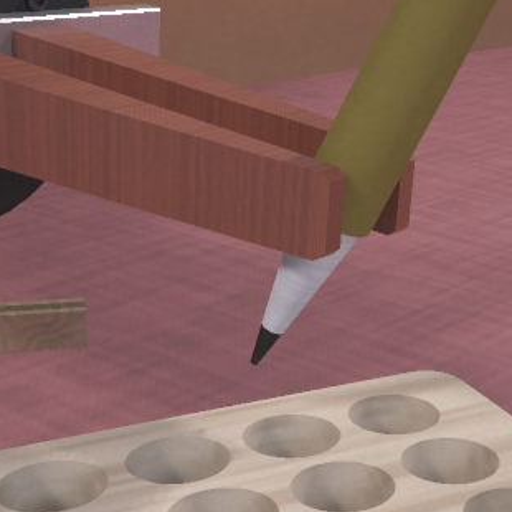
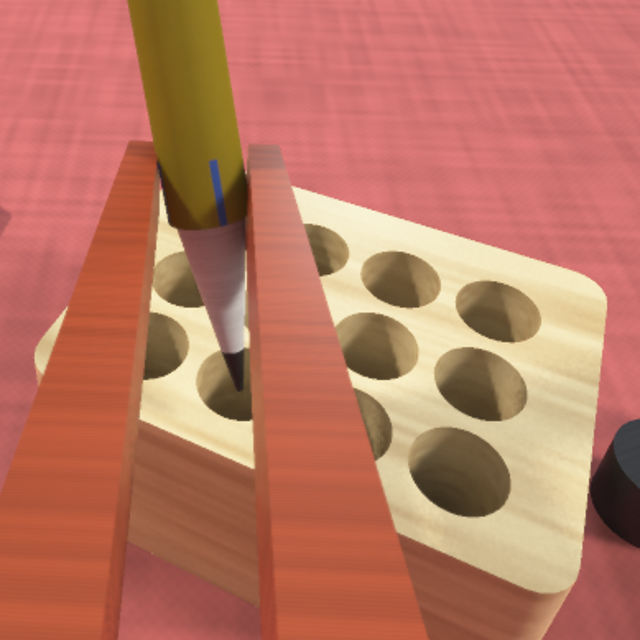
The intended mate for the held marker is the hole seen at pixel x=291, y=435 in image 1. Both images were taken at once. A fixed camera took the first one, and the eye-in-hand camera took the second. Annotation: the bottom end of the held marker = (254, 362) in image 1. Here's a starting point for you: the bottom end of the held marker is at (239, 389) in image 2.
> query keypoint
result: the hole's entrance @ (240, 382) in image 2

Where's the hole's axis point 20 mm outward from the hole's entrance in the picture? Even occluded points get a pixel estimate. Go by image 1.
(292, 323)
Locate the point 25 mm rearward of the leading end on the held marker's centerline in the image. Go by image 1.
(318, 240)
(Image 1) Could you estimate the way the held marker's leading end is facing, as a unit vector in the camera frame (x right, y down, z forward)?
[-0.49, 0.80, 0.34]
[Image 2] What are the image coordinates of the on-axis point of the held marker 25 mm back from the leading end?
(214, 245)
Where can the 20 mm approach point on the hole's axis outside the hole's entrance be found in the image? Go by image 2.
(246, 305)
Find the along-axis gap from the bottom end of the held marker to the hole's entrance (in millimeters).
10.2
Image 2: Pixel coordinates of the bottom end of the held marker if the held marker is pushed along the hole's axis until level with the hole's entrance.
(236, 427)
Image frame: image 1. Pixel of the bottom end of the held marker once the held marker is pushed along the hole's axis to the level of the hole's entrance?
(254, 417)
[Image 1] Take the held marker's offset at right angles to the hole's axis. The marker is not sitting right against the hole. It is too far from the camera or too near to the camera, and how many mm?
Too far from the camera, by 6.9 mm.
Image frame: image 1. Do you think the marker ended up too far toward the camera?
No
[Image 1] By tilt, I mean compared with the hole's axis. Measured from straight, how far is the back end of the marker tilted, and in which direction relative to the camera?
8°, toward the camera
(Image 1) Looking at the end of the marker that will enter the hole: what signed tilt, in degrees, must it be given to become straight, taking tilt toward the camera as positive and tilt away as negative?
8°
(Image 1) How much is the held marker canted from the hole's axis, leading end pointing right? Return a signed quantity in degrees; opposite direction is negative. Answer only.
-24
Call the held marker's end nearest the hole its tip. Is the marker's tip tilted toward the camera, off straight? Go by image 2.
Yes.
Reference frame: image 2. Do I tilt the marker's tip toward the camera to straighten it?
No.
